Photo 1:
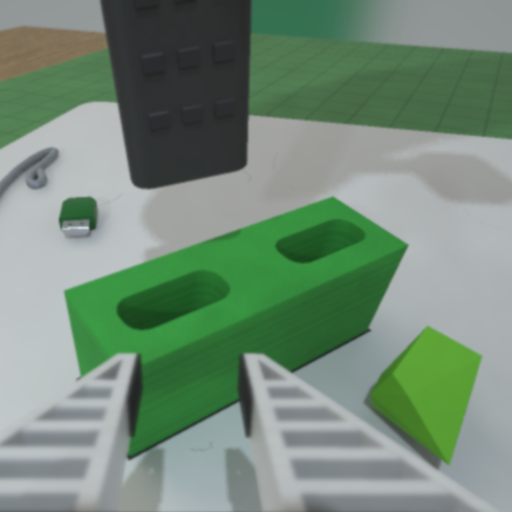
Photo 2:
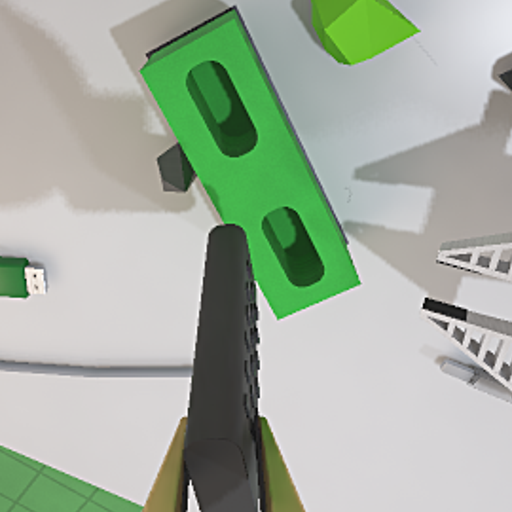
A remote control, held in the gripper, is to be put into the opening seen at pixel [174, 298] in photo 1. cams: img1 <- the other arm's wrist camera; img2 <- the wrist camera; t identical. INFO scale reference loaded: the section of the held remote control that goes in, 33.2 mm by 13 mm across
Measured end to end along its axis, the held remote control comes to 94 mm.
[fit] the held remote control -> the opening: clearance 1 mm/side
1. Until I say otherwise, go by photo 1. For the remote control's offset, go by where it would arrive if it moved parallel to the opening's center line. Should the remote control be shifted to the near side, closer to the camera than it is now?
Yes

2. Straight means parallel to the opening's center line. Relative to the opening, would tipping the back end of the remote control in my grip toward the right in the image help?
Yes

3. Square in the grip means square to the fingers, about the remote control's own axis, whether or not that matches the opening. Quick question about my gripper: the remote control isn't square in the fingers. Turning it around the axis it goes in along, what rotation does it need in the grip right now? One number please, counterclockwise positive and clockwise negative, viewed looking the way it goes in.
-10°

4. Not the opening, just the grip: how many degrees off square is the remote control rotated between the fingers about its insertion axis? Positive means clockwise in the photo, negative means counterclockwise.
-10°

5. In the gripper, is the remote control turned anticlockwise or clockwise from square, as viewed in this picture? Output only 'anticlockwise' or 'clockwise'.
anticlockwise

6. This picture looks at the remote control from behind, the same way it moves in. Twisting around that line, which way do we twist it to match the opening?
Counterclockwise.

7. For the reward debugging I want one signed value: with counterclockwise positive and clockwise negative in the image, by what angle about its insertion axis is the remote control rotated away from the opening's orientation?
-17°

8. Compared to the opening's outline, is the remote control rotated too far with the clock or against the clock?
with

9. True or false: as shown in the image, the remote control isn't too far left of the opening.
True

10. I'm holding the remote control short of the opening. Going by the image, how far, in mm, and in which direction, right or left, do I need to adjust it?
2.3 mm, left
